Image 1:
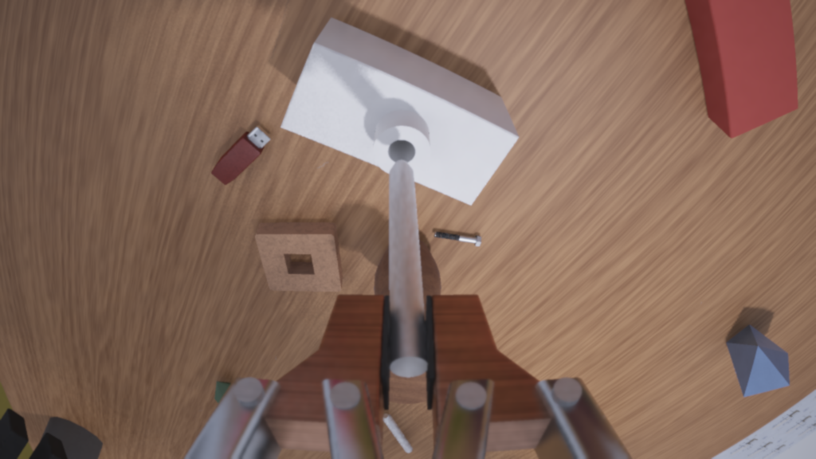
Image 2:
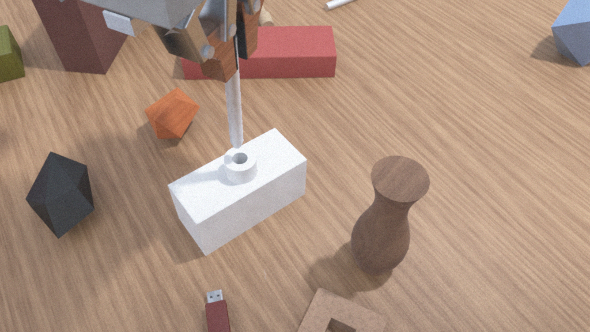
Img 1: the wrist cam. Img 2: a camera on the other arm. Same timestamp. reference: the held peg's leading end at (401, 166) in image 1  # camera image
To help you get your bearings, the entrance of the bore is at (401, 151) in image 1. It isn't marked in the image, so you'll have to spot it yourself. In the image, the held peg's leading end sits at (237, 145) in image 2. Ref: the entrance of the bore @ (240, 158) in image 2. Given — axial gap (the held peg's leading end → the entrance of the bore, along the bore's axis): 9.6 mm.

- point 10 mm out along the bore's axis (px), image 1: (401, 169)
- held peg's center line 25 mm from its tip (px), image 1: (403, 222)
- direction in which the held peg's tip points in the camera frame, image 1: [-0.03, -0.64, 0.76]
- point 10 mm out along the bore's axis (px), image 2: (238, 145)
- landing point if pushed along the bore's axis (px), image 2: (238, 157)
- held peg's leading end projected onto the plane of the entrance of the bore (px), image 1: (401, 149)
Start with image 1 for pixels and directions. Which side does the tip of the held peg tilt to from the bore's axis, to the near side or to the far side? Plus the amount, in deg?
1° to the near side
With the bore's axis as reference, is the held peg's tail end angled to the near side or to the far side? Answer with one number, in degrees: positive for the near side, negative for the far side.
-1
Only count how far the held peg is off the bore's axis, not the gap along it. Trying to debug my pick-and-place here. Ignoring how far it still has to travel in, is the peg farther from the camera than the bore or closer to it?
Closer
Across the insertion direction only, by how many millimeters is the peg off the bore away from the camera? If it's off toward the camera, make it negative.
-1 mm
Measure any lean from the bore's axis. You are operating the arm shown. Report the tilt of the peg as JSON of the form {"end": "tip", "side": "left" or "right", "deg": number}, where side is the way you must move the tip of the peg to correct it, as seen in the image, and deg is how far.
{"end": "tip", "side": "right", "deg": 2}
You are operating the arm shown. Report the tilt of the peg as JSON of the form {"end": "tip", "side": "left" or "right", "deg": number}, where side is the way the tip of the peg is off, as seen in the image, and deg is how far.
{"end": "tip", "side": "left", "deg": 2}
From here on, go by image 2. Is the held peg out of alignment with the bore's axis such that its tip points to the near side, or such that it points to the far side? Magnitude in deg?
1° to the near side
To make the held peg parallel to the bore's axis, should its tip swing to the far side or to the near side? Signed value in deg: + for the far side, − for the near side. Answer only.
1
